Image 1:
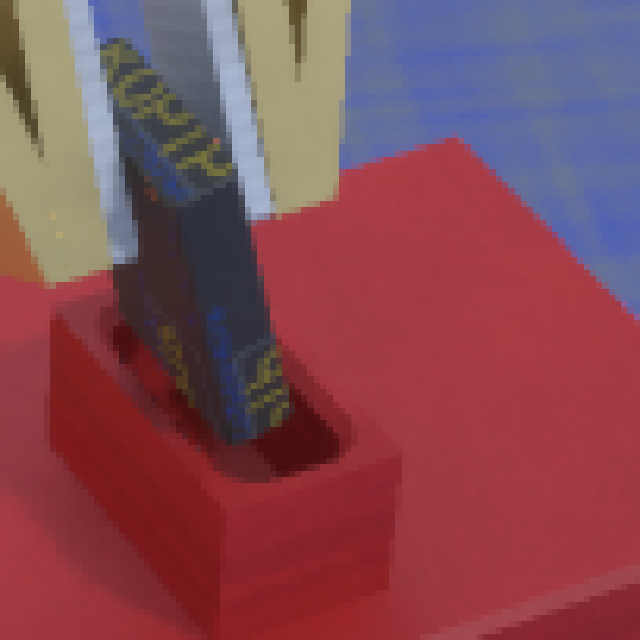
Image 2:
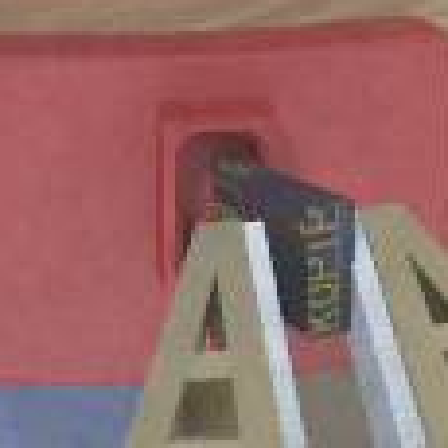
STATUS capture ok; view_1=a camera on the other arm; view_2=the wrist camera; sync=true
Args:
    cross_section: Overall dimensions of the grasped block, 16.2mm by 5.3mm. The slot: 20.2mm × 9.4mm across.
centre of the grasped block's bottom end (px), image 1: (205, 362)
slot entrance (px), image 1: (224, 378)
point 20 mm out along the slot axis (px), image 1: (242, 150)
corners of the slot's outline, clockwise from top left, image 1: (98, 316), (211, 280), (355, 442), (238, 481)
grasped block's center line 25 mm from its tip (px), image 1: (147, 122)
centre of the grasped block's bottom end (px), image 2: (233, 219)
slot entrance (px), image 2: (222, 211)
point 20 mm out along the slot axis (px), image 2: (244, 264)
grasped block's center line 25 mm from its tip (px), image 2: (330, 269)
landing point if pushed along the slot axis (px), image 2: (232, 217)
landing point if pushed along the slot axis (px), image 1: (204, 376)
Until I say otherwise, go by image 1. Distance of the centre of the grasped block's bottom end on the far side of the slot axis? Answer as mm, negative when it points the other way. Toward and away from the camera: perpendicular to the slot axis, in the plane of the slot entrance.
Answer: 0
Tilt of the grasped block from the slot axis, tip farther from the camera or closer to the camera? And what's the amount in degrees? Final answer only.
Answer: farther, 11 deg
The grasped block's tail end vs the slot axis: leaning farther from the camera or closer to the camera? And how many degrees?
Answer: closer, 11 deg
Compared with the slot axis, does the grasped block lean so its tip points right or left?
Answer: right
